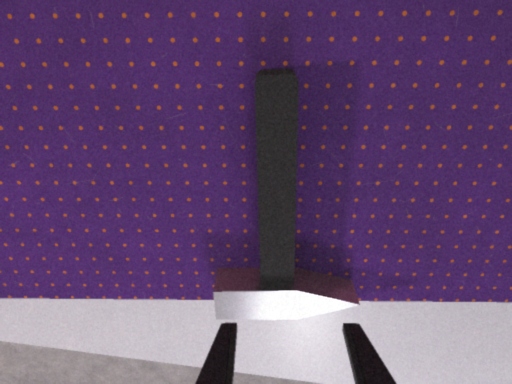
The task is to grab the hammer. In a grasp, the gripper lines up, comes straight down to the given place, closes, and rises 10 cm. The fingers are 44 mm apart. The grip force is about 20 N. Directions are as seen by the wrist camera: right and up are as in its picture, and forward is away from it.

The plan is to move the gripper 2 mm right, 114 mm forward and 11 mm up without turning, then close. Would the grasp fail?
No

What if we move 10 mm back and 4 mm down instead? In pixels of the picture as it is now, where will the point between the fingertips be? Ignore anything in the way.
(292, 344)

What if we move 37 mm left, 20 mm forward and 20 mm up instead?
(207, 268)
